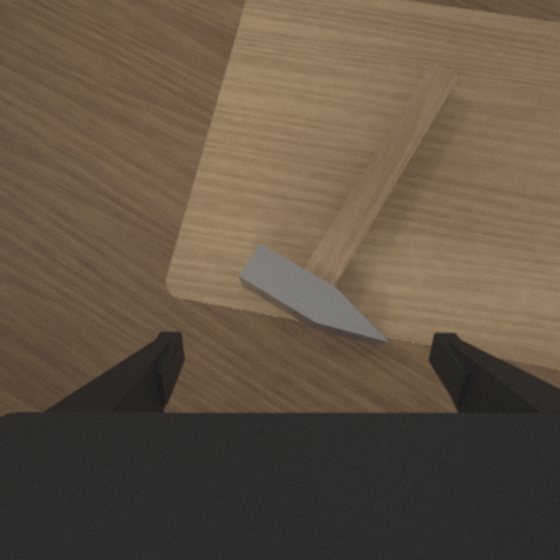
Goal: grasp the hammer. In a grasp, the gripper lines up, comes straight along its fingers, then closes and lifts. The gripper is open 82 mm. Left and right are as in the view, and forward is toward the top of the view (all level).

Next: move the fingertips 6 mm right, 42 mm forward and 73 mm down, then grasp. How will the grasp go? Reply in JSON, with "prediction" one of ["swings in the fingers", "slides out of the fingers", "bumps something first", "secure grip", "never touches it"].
{"prediction": "secure grip"}

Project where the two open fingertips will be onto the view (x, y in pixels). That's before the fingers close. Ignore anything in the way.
[233, 282] and [379, 282]

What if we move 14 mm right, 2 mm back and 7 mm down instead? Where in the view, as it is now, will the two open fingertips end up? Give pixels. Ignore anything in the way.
[229, 355] and [463, 355]

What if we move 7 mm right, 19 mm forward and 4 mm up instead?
[205, 287] and [449, 288]

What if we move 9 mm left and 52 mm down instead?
[193, 356] and [366, 357]

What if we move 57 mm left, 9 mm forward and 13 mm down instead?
[39, 326] and [260, 326]

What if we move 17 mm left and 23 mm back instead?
[123, 419] and [383, 420]

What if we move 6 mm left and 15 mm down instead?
[178, 350] and [399, 350]

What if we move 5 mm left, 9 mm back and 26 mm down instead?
[186, 374] and [393, 375]
